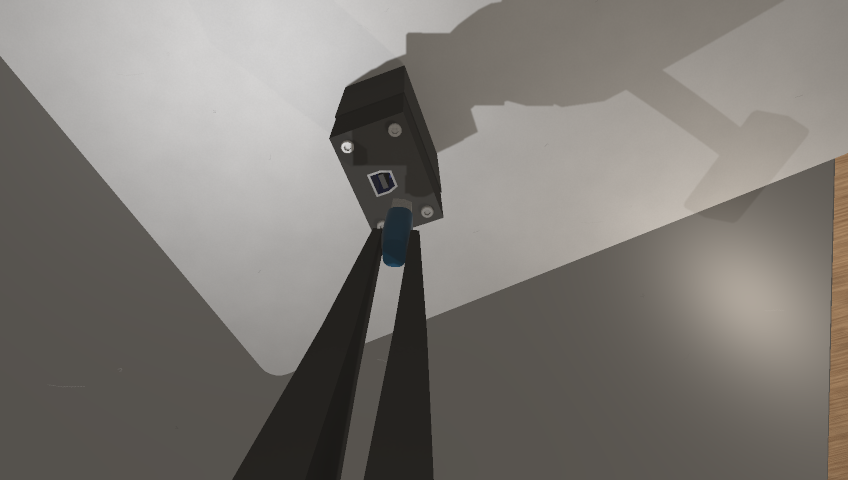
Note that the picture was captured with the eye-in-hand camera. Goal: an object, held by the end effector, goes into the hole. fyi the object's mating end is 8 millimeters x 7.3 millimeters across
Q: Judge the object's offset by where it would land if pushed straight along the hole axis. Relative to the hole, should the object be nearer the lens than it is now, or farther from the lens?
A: Nearer
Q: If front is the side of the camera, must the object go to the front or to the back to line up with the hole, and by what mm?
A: To the front, 3 mm.
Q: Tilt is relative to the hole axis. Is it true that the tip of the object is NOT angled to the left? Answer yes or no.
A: yes
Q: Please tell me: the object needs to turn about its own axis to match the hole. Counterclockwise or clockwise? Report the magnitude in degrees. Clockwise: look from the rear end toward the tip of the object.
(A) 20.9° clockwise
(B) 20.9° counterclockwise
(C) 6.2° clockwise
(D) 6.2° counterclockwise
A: B
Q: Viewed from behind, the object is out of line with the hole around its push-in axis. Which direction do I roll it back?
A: Counterclockwise
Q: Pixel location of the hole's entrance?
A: [383, 182]
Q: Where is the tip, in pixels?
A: [402, 207]
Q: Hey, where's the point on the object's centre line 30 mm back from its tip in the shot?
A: [394, 249]
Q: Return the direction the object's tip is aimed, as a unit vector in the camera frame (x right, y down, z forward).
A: [0.06, -0.53, 0.85]
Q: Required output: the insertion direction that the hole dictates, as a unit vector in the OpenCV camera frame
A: [-0.03, -0.50, 0.87]
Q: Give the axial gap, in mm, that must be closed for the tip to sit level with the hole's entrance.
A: 16 mm
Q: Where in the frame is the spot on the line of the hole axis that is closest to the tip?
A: [381, 199]
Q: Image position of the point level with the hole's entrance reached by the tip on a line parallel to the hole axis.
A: [402, 190]
